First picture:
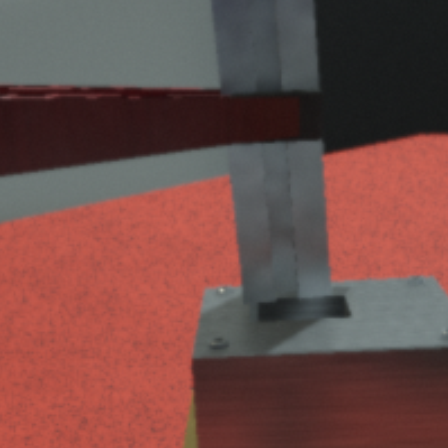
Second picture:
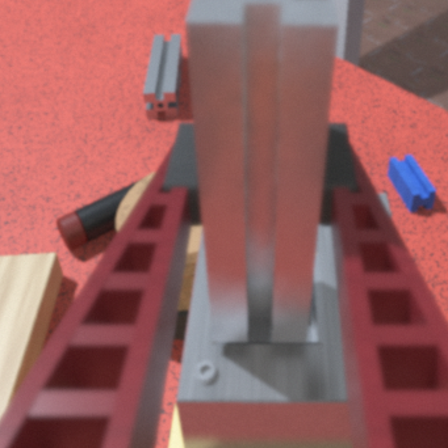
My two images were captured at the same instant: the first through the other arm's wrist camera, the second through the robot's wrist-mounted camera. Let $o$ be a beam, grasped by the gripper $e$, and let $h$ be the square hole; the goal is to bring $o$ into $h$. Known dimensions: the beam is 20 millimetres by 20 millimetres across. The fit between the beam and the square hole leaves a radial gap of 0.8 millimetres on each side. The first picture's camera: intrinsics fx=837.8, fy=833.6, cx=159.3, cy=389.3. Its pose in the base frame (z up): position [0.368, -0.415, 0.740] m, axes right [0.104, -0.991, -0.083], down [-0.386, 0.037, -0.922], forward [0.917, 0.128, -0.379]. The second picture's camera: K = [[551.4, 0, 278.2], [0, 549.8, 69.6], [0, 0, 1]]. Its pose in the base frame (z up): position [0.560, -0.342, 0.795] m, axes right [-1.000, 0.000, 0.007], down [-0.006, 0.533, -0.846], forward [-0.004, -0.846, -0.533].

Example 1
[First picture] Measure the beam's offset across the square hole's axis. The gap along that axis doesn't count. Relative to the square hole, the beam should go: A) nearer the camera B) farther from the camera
A

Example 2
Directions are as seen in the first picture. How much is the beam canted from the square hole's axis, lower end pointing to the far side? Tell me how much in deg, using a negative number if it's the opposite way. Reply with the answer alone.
1

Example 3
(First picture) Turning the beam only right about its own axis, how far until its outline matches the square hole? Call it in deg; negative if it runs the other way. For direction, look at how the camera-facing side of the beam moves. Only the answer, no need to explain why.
0

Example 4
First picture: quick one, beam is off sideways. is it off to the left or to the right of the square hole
to the left

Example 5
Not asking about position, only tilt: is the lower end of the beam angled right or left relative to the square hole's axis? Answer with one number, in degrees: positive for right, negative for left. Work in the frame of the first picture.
3

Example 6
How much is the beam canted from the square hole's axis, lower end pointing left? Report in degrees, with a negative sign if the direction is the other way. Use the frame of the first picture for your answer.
-3
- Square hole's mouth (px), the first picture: (302, 303)
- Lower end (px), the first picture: (285, 287)
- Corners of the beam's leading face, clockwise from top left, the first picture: (244, 279), (325, 271), (332, 295), (243, 304)
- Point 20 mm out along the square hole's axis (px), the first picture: (301, 219)
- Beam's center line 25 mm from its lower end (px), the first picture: (276, 182)
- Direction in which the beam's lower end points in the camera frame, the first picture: [0.14, 0.91, 0.39]
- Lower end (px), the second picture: (260, 299)
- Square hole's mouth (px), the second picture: (269, 294)
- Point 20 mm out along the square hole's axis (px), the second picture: (269, 236)
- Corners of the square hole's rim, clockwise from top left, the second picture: (227, 256), (313, 257), (318, 337), (220, 337)
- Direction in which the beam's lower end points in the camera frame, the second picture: [-0.02, 0.81, 0.58]
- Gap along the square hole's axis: 3.6 mm
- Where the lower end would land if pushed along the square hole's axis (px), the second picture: (261, 308)
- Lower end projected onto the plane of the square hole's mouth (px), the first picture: (286, 301)
